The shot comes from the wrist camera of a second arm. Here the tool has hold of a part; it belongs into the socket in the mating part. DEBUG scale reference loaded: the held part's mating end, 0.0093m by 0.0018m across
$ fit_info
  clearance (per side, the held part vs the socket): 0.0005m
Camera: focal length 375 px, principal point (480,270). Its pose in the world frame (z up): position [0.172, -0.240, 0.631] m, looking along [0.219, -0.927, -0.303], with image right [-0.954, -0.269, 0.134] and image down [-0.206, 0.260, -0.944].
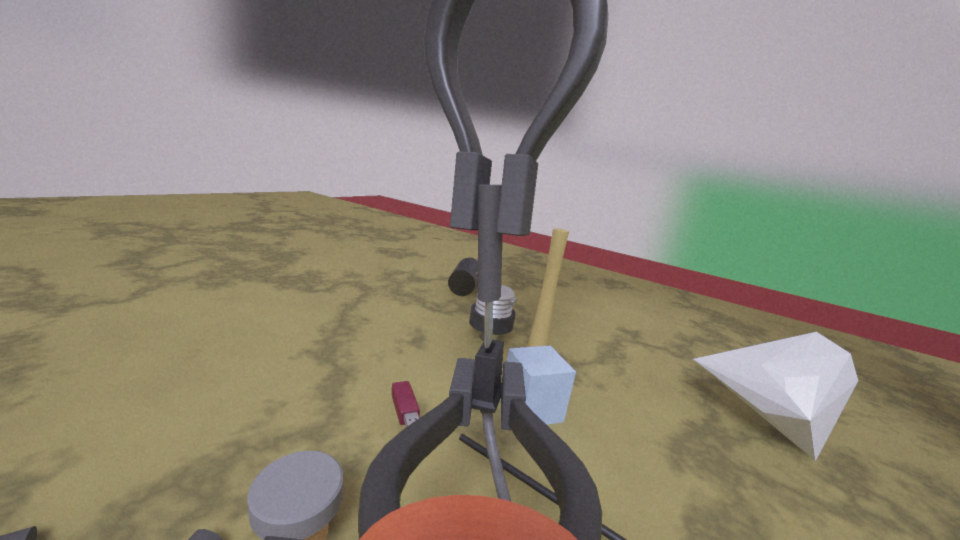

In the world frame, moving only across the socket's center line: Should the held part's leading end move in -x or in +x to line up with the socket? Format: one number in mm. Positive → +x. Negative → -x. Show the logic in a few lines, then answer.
Move right ≈ 0.9 mm, along [-0.97, -0.22, 0.09]
Move away from the camera ≈ 8.3 mm, along [0.22, -0.98, -0.02]
x: 0.9 × -0.97 + 8.3 × 0.22 = 1.0 mm
Final answer: 1.0

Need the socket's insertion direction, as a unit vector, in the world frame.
[-0.09, 0.00, -1.00]

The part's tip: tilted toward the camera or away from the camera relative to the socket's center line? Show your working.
If it were straight, the part would be seen about 62° from end-on
It's seen about 64° from end-on
Its tail end leans 64 - 62 = 2° away from the camera, so its tip points toward the camera
Final answer: Toward

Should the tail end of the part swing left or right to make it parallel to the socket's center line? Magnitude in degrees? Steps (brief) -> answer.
Tip at (488,344)
50 mm back along its center line: (490,216)
If it were straight, that would be at (495,217)
The difference has a component of 5.1 px left
At about 2.8 px/mm, that's 5.1 / 2.8 = 1.8 mm
Its tail end leans asin(1.8 / 50) = 2° that way, so its tip points right
Final answer: Right, 2°

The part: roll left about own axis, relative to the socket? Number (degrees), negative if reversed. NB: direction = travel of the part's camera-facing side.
-3

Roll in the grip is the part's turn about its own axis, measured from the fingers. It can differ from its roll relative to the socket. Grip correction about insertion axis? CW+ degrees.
+9°

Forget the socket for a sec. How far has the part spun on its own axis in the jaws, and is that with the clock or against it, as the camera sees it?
9 degrees against the clock

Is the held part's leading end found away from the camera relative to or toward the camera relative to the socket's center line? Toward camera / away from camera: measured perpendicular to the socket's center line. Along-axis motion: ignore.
Toward

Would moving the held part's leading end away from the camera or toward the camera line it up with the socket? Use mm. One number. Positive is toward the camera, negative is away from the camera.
-8.3

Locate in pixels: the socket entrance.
(490,347)

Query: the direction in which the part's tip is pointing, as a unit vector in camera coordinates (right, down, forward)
[-0.01, 0.97, 0.26]

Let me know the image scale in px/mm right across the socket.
2.4

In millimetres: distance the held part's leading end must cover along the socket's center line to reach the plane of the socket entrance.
6.0 mm

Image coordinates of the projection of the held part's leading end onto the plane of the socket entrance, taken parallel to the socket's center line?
(487,357)
